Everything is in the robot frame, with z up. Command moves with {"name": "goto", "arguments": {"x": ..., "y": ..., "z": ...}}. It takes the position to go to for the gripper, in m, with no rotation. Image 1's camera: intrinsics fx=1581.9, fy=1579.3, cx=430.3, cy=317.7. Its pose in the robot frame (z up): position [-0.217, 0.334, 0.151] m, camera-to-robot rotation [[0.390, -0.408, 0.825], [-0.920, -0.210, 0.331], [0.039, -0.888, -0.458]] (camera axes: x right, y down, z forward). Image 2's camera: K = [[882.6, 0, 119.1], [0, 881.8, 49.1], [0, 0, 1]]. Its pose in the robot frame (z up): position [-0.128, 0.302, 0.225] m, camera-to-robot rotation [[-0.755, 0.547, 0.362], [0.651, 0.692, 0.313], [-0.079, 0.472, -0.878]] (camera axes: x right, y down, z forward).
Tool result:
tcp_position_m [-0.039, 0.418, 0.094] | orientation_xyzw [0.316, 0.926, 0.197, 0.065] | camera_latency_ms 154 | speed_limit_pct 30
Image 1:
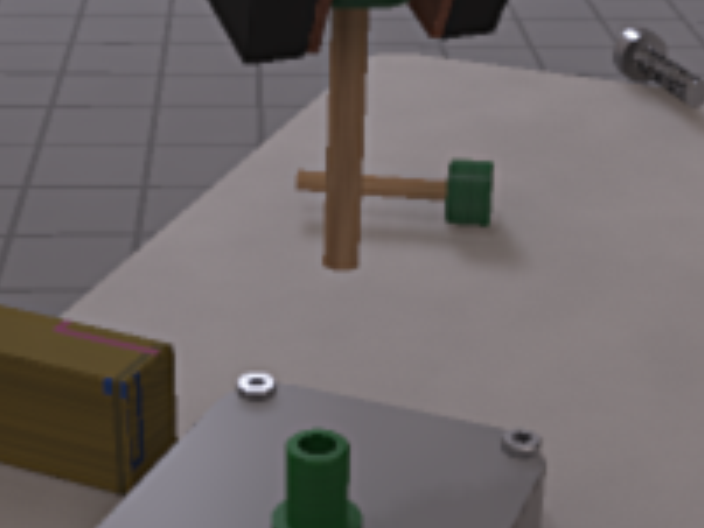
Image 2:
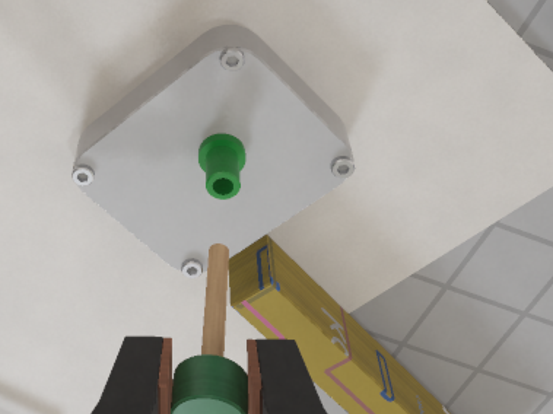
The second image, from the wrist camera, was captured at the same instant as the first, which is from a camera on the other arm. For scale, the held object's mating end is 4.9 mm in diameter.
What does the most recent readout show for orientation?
[0.316, 0.926, 0.197, 0.065]
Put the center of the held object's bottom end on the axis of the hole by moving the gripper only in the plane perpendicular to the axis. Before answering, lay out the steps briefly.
Now at [-0.039, 0.418, 0.094]
Move by [0.001, 0.004, 0.000]
x: -0.039 + 0.001 = -0.038
y: 0.418 + 0.004 = 0.422
z: 0.094 + 0.000 = 0.094
Final answer: {"name": "goto", "arguments": {"x": -0.038, "y": 0.422, "z": 0.094}}
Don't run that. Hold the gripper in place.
{"name": "goto", "arguments": {"x": -0.039, "y": 0.418, "z": 0.094}}
